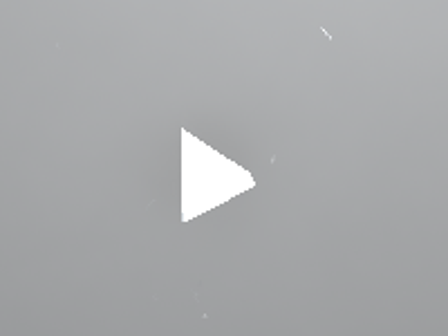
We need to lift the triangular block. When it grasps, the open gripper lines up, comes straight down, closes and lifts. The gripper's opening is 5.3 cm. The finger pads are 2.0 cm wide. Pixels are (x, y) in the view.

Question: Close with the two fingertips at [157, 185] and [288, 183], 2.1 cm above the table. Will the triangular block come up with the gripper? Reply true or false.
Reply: false
